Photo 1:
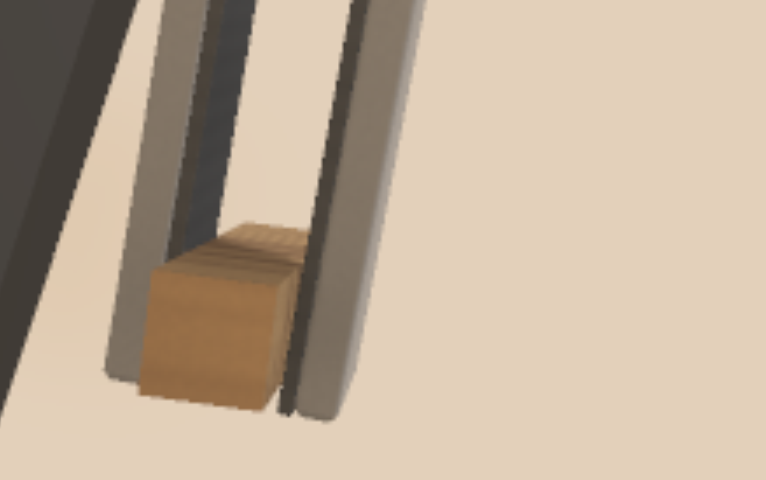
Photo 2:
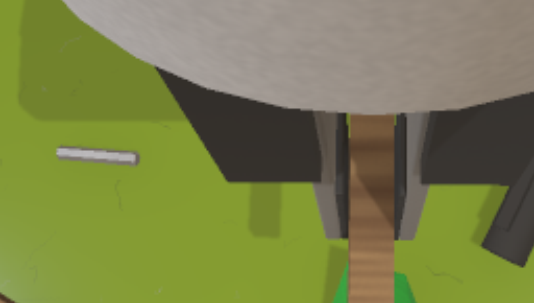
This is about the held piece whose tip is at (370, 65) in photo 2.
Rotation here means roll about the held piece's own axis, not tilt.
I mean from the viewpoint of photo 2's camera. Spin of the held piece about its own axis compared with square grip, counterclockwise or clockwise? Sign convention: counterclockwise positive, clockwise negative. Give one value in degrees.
-3

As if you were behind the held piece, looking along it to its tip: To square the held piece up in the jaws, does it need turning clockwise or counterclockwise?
Counterclockwise

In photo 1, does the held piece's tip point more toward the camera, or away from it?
Toward

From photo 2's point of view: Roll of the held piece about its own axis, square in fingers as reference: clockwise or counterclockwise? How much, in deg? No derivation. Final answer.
Clockwise, 3 deg
